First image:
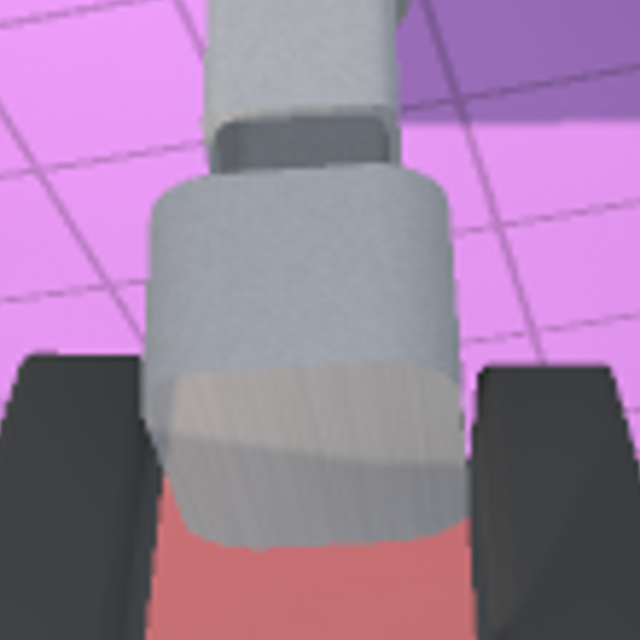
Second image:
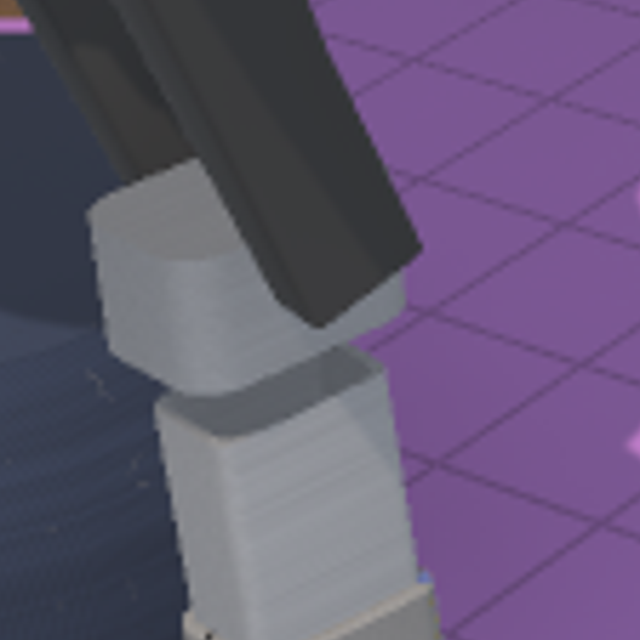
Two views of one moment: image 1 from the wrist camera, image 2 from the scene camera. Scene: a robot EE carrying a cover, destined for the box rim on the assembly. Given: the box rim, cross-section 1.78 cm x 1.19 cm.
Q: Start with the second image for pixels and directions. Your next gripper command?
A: Roll the cover 3° clockwise, as seen from its back end. Then slide it straight on.

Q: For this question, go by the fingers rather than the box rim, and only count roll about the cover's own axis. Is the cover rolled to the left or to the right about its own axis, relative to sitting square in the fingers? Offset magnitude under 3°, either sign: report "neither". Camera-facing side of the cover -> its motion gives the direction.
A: right

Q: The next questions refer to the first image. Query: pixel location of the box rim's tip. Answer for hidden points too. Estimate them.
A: (307, 196)

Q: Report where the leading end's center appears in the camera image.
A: (311, 274)

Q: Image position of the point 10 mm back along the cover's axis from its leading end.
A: (313, 420)

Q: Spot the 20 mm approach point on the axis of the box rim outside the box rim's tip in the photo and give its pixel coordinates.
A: (307, 477)

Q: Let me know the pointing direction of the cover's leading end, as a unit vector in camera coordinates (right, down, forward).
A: [0.01, -0.74, 0.67]

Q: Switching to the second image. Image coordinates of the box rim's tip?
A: (269, 386)

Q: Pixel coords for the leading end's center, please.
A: (257, 325)

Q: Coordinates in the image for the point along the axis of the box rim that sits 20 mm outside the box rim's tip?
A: (233, 184)

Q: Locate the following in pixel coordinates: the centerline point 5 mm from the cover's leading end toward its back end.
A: (250, 274)

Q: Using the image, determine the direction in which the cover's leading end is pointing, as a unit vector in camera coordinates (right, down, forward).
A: [0.08, 0.93, 0.37]

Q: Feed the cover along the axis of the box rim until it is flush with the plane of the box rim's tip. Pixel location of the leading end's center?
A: (268, 384)

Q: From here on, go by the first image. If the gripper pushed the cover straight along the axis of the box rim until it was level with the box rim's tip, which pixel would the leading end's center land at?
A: (311, 196)
